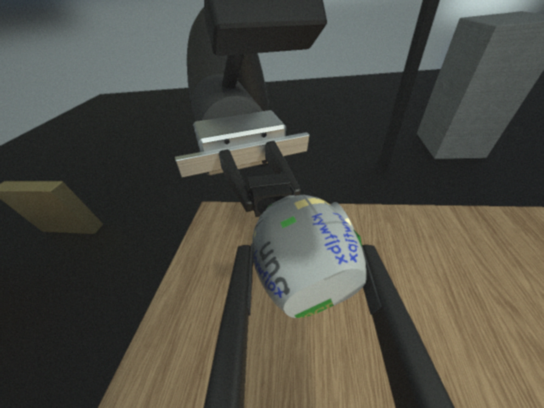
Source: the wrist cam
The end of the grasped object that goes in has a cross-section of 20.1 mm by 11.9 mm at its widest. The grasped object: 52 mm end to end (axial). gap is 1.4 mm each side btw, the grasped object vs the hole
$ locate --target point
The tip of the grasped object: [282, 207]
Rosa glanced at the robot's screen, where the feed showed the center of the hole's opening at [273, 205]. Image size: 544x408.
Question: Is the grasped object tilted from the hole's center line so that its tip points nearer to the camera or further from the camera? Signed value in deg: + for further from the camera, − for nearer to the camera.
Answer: -1.4
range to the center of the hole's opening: 15.7 cm
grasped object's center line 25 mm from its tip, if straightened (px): [295, 241]
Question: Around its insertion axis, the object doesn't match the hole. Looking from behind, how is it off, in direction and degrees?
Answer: Counter-clockwise by 20.9°
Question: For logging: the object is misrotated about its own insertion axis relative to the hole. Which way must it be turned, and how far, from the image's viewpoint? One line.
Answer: clockwise 20.9 degrees
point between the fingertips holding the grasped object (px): [305, 249]
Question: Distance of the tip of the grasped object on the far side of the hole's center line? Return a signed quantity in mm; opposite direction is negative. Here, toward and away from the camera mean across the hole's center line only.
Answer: -21.9
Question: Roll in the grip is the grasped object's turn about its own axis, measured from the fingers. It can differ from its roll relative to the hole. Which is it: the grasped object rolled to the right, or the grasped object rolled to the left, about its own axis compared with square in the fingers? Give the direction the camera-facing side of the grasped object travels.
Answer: left
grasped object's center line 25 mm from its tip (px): [299, 241]
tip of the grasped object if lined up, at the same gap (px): [282, 235]
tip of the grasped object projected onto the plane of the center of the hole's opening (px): [271, 178]
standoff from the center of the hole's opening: 29.9 mm
